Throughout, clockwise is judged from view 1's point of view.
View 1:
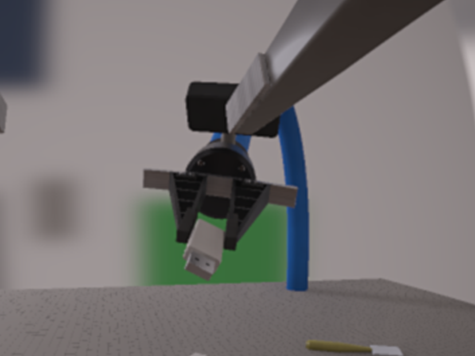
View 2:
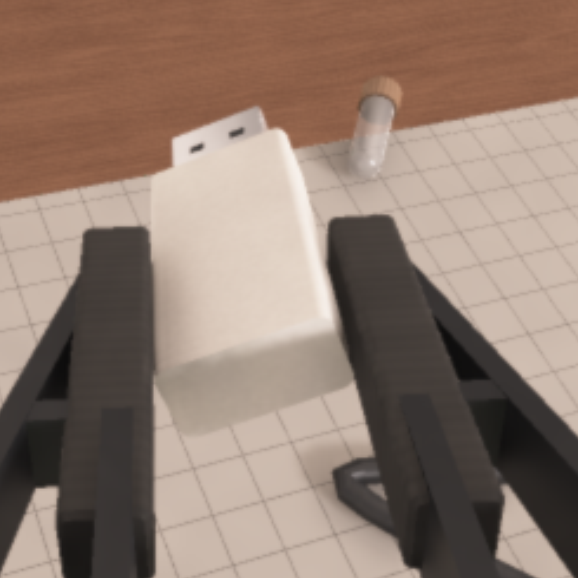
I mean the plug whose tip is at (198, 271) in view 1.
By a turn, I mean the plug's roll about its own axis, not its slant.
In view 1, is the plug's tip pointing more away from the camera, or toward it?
Toward
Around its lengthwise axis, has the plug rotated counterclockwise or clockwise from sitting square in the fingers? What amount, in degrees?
20° clockwise
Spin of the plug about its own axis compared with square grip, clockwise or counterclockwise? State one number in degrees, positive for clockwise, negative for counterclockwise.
20
